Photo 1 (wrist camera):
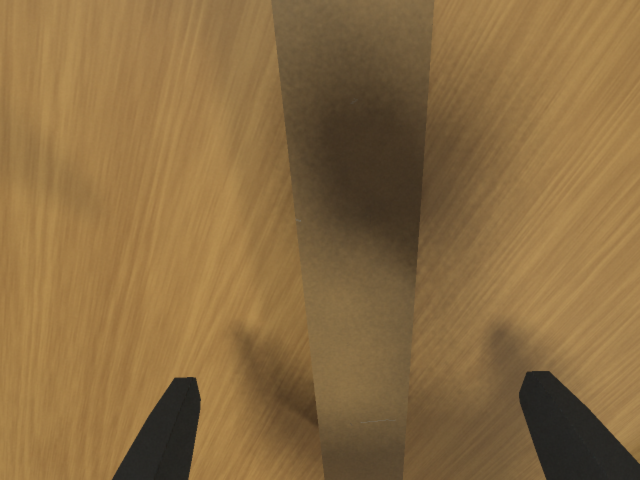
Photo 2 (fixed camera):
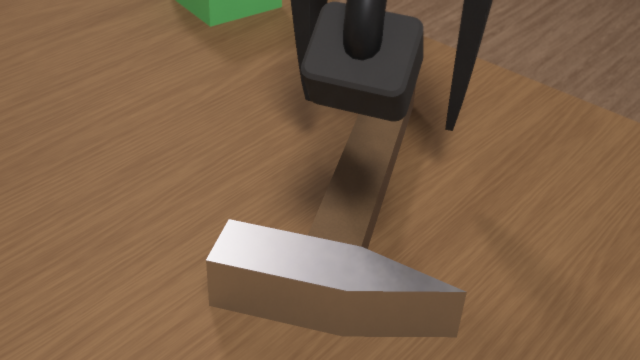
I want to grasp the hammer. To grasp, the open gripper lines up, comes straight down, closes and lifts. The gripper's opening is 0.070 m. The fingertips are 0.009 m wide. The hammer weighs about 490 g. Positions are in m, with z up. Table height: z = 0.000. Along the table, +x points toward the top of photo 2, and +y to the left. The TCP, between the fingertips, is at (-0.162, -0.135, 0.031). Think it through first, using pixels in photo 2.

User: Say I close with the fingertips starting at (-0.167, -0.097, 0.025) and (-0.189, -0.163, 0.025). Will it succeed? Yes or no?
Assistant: Open fingertips: (306, 124) and (440, 154)
Their height above the table: 0.025 m
Way in: clear.
Between the pads: nothing. They close 0.005 m short of it.
Answer: No
